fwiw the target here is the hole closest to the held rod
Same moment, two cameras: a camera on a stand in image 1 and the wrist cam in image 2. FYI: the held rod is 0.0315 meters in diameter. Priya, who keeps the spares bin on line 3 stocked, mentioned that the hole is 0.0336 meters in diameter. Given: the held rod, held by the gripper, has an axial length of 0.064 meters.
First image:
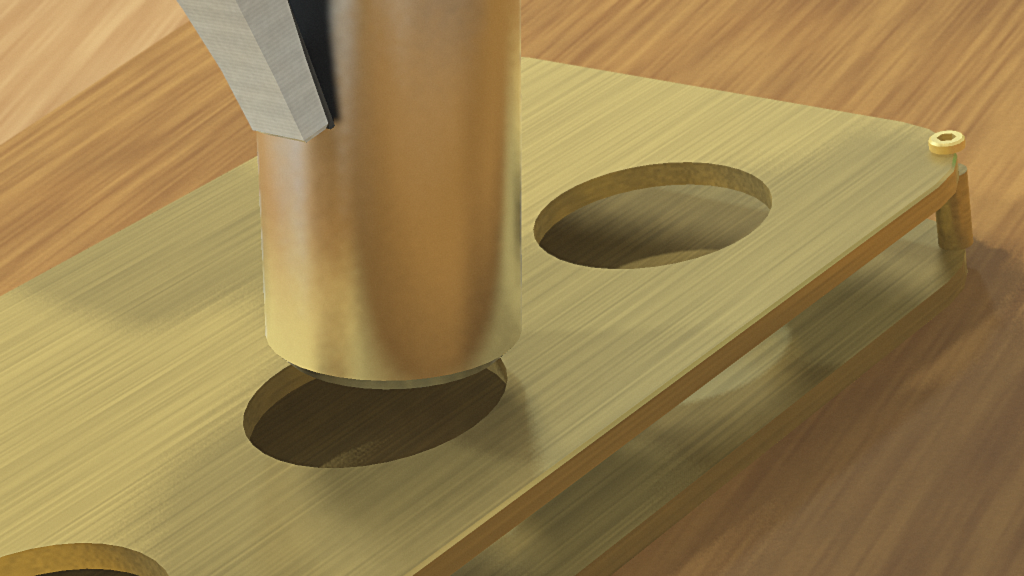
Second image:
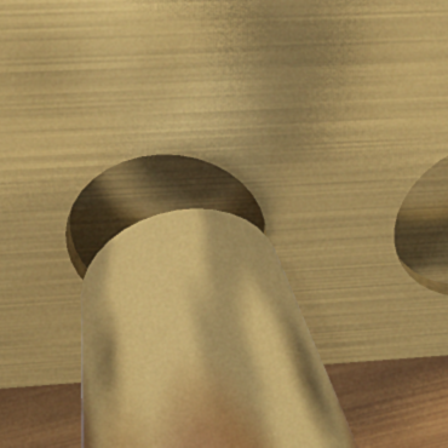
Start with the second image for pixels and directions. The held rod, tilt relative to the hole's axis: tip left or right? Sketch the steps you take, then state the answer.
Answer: Tip at (182, 281)
20 mm back along its center line: (203, 382)
If it were straight, that would be at (178, 379)
The difference has a component of 25.8 px right
At about 7.52 px/mm, that's 25.8 / 7.52 = 3.4 mm
Its back end leans asin(3.4 / 20) = 10° that way, so its tip points left
Final answer: left
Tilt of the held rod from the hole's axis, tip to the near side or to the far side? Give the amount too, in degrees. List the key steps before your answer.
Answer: Tip at (182, 281)
20 mm back along its center line: (203, 382)
If it were straight, that would be at (178, 379)
The difference has a component of 4.2 px to the far side
At about 5.33 px/mm, that's 4.2 / 5.33 = 0.8 mm
Its back end leans asin(0.8 / 20) = 2° that way, so its tip points to the near side
Final answer: near side, 2 degrees
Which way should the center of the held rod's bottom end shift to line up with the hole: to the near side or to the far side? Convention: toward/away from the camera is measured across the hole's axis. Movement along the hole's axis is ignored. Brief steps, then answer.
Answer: The second image: tip at (182, 281), hole at (167, 241)
The first image: tip at (394, 343), hole at (375, 396)
Let g be the gap along the axis, d the offset away from the second image's camera, and s the offset to the right in the second image
s ≈ 2.8 mm
In the second image it looks 6.2 mm out along the axis: 0.59 g + 0.81 d - 0.02 s = 6.2
In the first image it looks 5.9 mm out along the axis: 0.88 g - 0.4 d + 0.25 s = 5.9
Solving: g = 7.1 mm, d = 2.6 mm
Final answer: near side
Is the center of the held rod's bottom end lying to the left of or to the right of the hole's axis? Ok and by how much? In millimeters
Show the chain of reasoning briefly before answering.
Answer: Tip at (182, 281), hole at (167, 241)
Gap along the axis ≈ 7.0 mm
Pushed straight in, it lands at (183, 254)
Its miss has a component of 16.6 px right
Scale that way ≈ 5.92 px/mm
Offset = 16.6 / 5.92 = 2.8 mm
Final answer: right, 2.8 mm
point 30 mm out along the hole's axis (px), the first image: (328, 180)
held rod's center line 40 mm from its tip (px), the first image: (386, 30)
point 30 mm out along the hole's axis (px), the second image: (156, 383)
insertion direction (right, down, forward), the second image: [-0.09, -0.47, 0.88]
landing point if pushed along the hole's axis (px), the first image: (404, 392)
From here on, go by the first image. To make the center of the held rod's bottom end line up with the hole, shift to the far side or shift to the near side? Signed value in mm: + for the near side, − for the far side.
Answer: -0.6
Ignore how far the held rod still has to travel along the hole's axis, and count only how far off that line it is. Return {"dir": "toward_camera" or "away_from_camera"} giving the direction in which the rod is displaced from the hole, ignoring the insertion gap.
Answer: {"dir": "toward_camera"}
